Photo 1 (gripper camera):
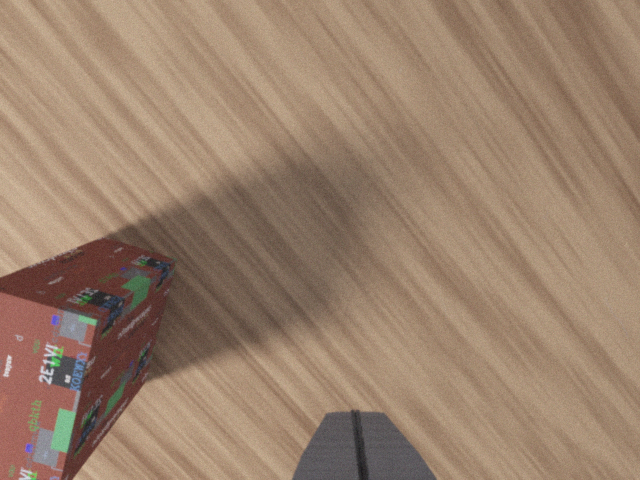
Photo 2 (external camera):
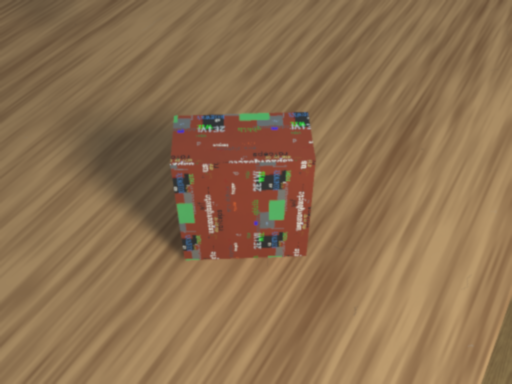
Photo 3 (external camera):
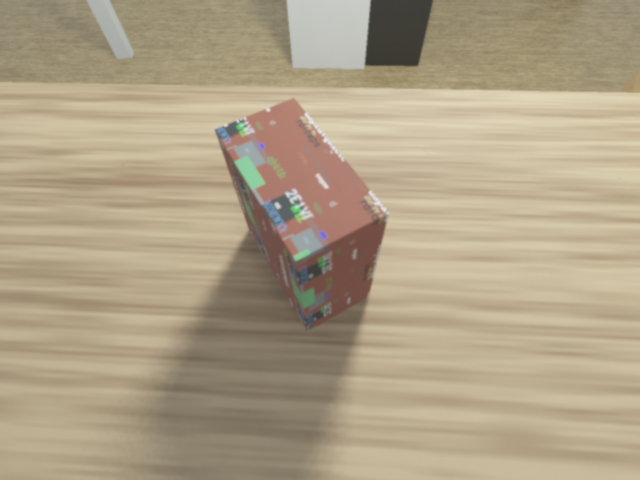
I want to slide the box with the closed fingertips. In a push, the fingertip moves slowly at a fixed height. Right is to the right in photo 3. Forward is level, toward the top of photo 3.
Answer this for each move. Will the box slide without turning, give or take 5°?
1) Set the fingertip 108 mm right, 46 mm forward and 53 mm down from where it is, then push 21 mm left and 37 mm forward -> No.
